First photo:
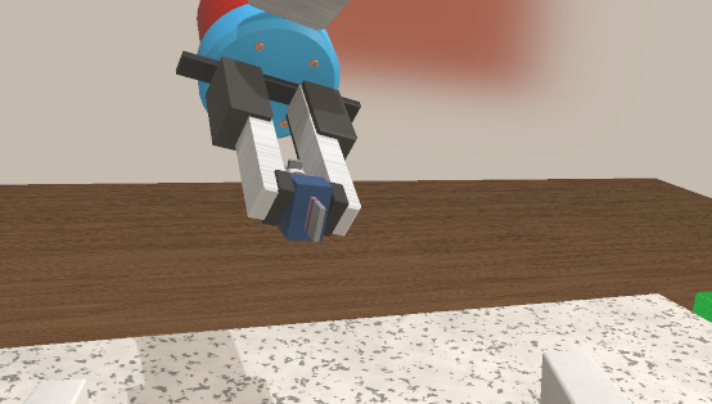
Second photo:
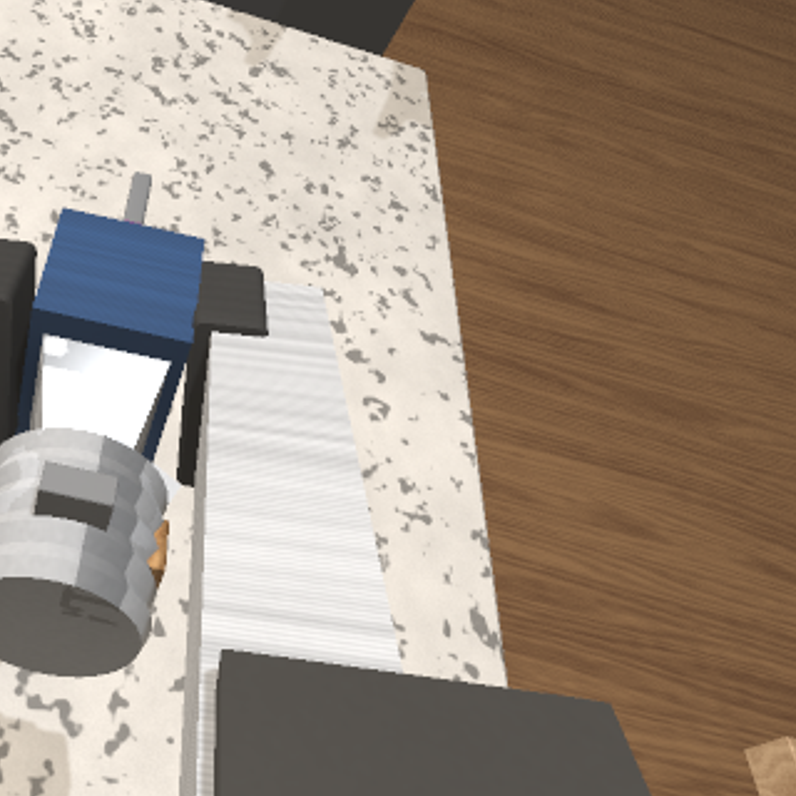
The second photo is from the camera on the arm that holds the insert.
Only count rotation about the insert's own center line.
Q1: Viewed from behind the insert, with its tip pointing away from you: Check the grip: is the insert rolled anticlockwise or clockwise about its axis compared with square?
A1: Clockwise
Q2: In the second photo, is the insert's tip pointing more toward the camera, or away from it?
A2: Away
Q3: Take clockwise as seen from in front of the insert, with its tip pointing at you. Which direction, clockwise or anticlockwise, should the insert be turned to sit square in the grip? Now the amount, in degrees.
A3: 7 degrees clockwise
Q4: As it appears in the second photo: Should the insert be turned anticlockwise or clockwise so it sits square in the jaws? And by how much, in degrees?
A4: 7 degrees anticlockwise
